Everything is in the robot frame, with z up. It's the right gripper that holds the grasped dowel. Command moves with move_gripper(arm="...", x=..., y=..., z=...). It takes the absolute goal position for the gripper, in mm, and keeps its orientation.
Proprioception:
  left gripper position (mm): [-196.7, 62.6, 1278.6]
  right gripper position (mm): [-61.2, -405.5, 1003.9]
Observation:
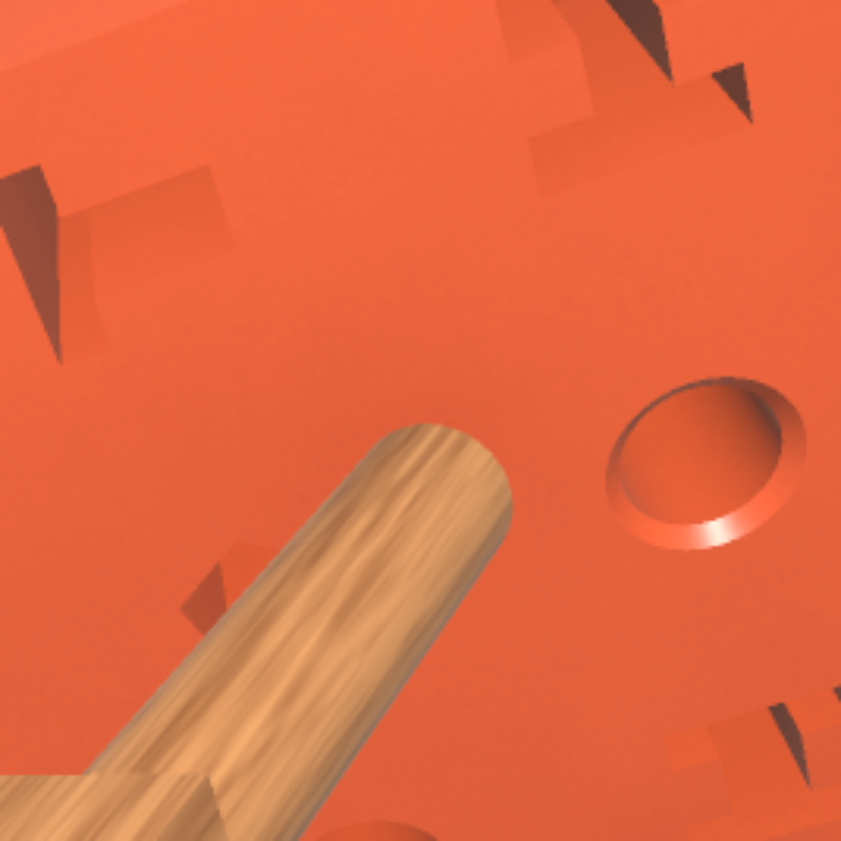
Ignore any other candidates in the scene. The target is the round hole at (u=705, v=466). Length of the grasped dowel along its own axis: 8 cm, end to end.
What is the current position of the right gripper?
[-61.2, -405.5, 1003.9]
